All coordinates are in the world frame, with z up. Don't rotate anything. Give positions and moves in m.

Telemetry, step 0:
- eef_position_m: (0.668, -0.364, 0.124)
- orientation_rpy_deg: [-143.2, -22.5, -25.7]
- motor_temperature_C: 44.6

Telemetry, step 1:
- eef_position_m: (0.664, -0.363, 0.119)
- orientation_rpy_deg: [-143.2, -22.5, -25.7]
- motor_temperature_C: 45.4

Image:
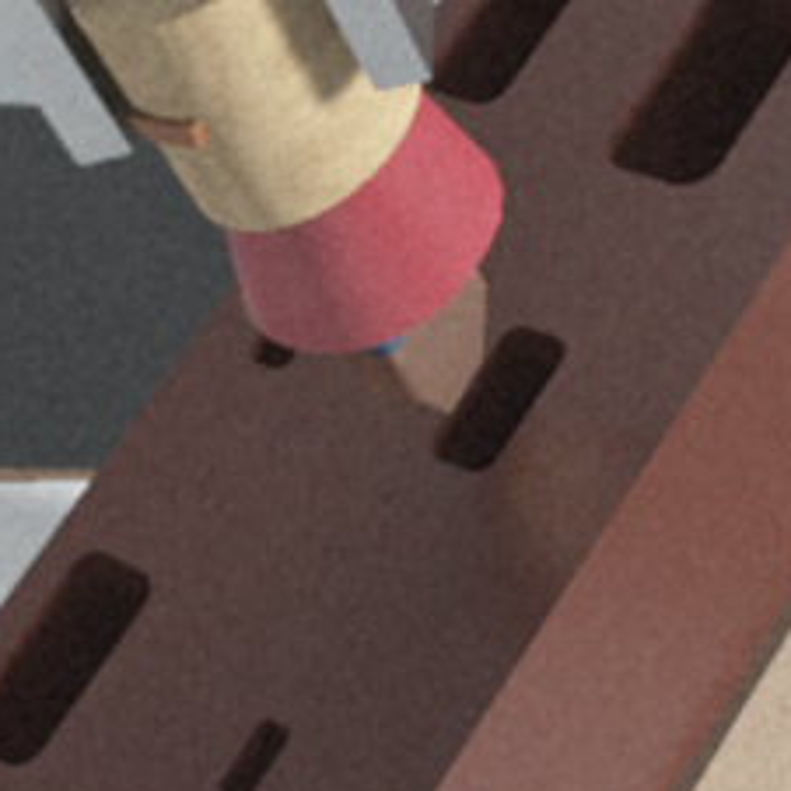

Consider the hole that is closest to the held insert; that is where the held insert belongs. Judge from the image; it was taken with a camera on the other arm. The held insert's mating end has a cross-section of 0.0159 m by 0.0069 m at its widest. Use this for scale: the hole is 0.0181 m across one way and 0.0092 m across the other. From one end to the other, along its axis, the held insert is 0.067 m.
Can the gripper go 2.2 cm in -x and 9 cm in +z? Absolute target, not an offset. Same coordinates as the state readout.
(0.642, -0.363, 0.209)

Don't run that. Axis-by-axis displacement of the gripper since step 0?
(-0.004, 0.001, -0.005)

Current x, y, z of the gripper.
(0.664, -0.363, 0.119)
